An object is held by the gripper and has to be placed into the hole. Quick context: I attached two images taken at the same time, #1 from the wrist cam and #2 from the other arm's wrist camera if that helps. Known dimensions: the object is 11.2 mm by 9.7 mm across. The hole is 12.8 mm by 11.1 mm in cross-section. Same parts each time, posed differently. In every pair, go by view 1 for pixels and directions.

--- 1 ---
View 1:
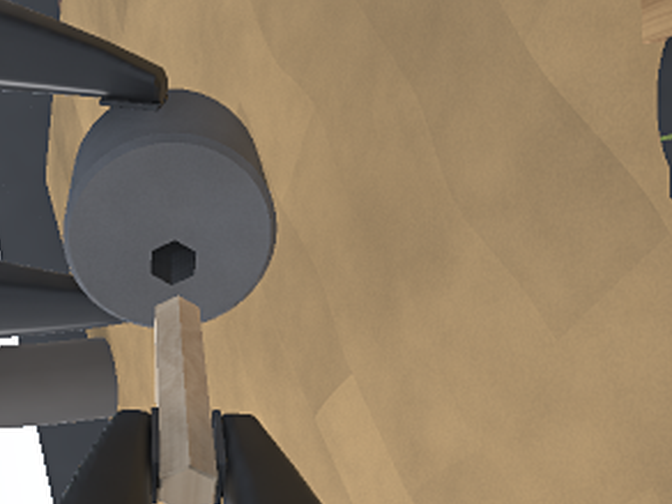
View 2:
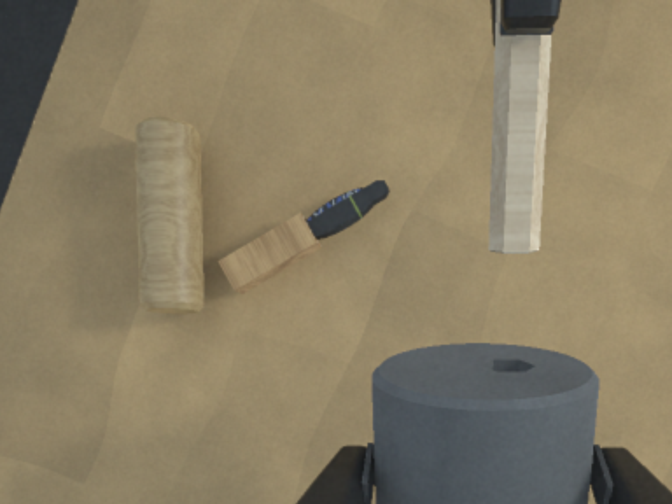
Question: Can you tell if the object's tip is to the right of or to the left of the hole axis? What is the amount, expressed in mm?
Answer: 0.0 mm
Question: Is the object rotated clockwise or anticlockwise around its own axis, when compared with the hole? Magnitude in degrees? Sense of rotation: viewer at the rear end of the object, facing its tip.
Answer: 0 degrees
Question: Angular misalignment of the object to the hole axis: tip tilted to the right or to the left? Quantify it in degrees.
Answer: 0 degrees
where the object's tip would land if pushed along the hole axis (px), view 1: (173,263)

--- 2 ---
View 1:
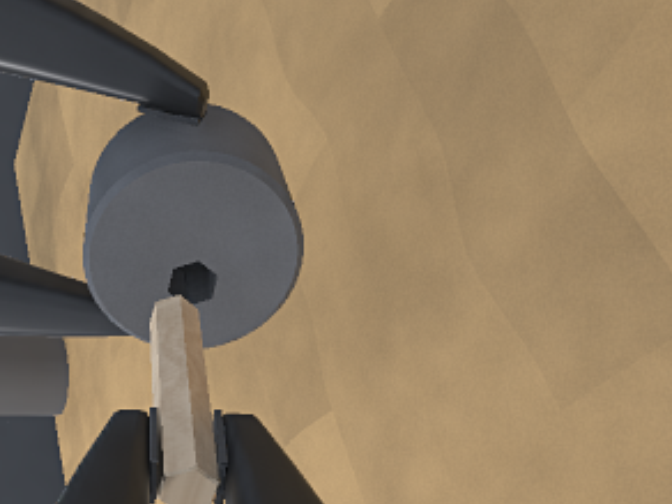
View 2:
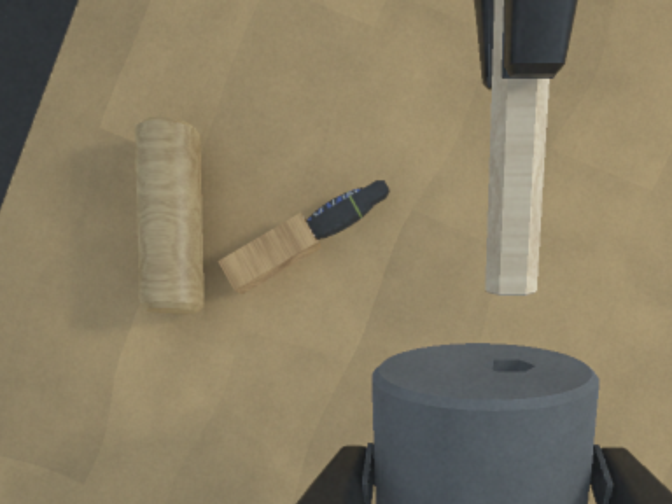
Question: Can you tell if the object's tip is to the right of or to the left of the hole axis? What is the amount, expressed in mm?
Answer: 5.0 mm left
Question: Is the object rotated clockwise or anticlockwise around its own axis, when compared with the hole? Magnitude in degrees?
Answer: 2 degrees clockwise
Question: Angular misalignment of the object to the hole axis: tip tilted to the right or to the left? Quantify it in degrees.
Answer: 0 degrees
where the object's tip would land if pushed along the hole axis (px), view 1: (171,277)
